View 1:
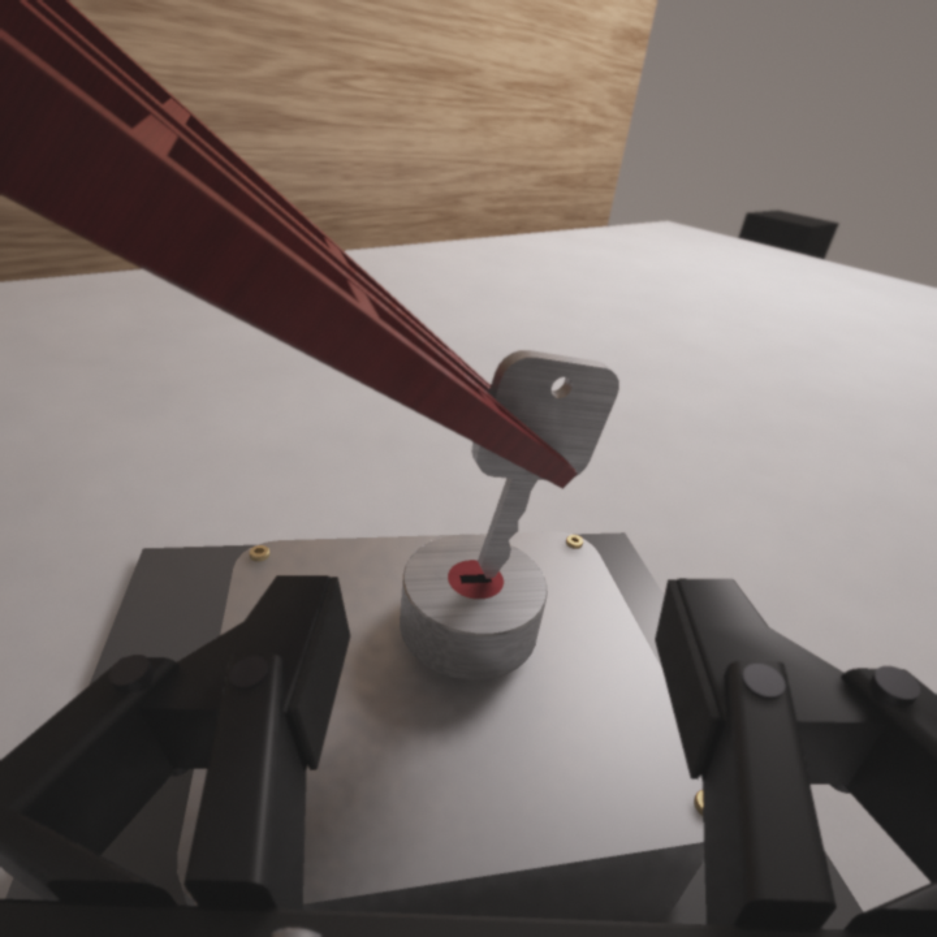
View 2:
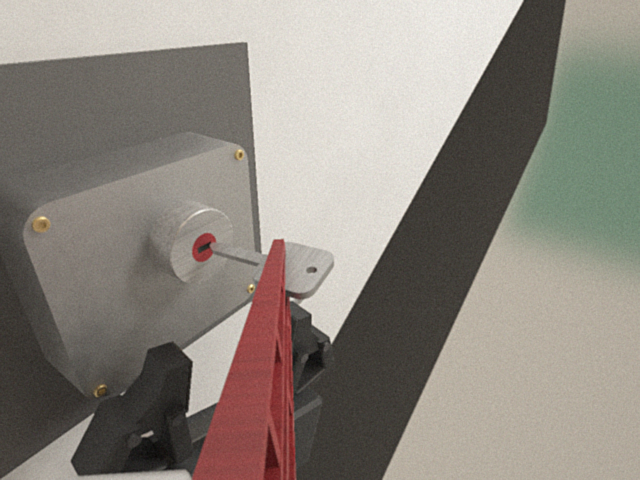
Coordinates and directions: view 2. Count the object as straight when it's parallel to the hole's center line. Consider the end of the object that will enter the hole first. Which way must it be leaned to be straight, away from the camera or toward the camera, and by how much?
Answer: Away from the camera, 6°
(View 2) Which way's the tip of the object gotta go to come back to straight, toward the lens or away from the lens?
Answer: Away
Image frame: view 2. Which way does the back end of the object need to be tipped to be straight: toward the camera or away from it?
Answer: The back end needs to be tipped toward the camera.
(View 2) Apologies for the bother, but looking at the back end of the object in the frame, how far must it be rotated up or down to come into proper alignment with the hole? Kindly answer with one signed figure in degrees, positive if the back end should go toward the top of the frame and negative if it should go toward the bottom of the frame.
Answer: -7°
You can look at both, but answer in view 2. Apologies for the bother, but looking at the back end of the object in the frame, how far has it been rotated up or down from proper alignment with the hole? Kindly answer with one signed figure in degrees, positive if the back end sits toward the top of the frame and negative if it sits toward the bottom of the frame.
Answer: +7°
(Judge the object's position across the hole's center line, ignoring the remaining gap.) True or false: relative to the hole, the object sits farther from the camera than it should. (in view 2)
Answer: True
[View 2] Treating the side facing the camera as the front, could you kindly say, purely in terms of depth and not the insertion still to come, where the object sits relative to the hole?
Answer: Behind it
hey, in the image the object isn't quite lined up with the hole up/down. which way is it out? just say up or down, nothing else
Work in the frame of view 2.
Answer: up
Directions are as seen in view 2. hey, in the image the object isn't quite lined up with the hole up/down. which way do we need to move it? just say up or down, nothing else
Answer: down
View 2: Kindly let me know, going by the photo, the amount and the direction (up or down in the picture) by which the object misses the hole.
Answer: Up, 1.7 mm
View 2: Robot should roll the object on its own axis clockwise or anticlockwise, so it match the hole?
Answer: clockwise
